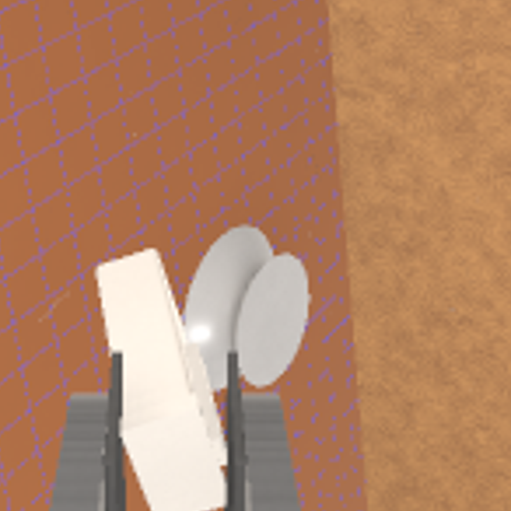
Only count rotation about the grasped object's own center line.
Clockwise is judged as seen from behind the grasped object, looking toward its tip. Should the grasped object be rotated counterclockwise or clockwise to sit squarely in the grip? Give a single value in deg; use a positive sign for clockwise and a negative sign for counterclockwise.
15
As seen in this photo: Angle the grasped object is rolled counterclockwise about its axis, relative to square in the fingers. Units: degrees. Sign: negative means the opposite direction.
15
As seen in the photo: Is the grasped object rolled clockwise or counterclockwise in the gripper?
counterclockwise
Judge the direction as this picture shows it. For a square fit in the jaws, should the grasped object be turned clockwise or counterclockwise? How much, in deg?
15° clockwise
